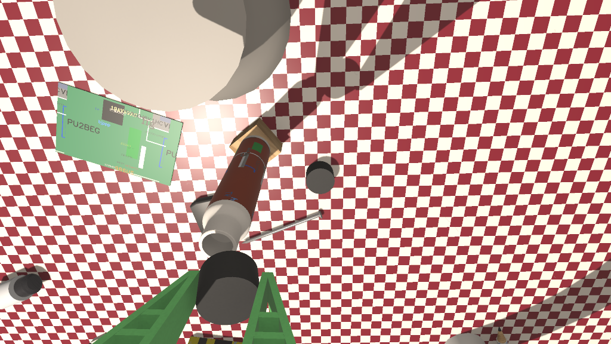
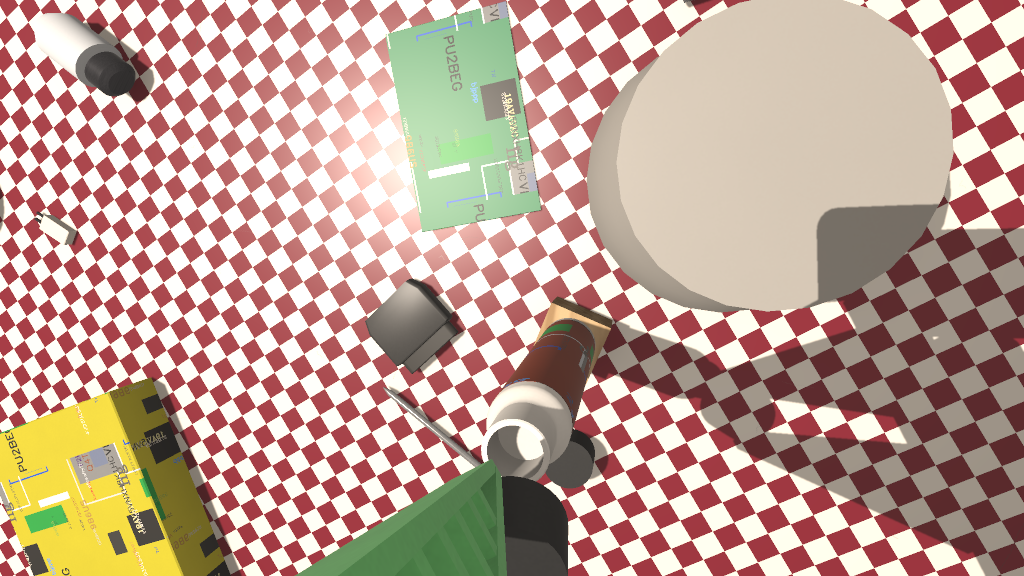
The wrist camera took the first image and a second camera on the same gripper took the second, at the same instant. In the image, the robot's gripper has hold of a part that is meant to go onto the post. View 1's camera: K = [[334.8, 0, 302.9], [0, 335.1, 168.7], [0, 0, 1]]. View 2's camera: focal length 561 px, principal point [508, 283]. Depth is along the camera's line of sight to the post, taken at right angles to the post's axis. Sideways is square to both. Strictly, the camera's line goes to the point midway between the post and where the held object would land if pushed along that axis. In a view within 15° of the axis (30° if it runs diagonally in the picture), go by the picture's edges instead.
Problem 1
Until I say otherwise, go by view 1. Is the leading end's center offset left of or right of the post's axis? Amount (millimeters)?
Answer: 8 mm right

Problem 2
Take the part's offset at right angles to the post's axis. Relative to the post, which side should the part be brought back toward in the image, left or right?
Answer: Left

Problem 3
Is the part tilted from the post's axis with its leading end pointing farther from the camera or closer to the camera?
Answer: farther

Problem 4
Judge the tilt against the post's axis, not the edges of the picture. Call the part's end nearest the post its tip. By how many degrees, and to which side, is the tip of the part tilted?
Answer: 11° to the left

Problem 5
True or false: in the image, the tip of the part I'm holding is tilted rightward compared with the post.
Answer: False
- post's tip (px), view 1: [217, 246]
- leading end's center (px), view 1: [229, 273]
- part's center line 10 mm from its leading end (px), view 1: [229, 293]
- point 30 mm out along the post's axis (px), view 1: [194, 305]
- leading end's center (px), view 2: [514, 520]
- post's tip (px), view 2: [514, 453]
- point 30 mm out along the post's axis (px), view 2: [477, 528]
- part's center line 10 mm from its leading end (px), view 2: [508, 560]
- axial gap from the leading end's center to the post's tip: 14 mm
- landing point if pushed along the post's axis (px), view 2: [527, 485]
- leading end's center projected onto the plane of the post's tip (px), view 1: [236, 248]
